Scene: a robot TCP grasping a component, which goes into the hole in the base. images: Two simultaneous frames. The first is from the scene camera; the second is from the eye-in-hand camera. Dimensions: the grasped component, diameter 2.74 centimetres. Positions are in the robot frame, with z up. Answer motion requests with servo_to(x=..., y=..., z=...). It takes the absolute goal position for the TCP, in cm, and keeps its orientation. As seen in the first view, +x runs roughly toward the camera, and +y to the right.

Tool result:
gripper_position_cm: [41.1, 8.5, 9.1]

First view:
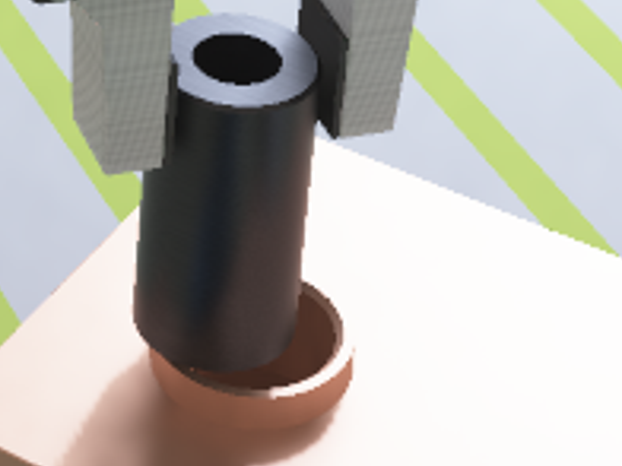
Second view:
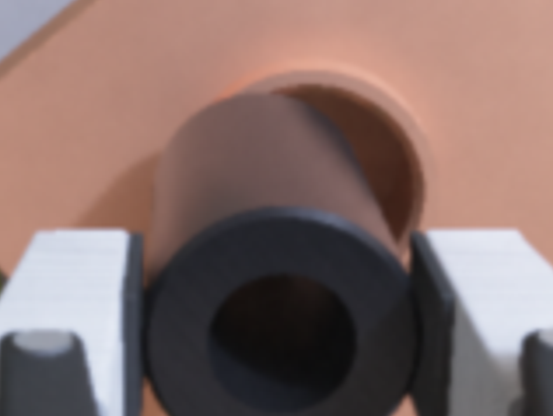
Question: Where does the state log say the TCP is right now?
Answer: [41.1, 8.5, 9.1]
